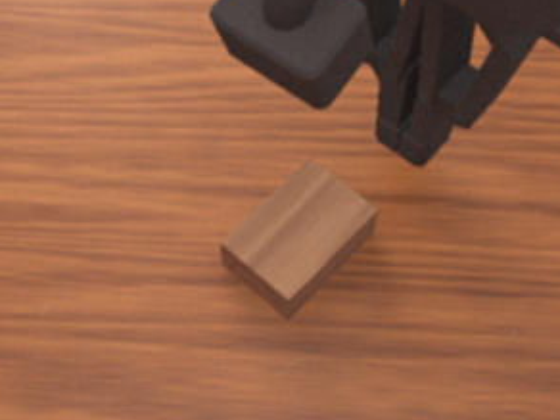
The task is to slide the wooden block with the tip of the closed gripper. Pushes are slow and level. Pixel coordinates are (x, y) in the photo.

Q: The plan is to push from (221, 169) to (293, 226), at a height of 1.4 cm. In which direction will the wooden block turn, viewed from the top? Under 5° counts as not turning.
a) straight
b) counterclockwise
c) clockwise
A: a
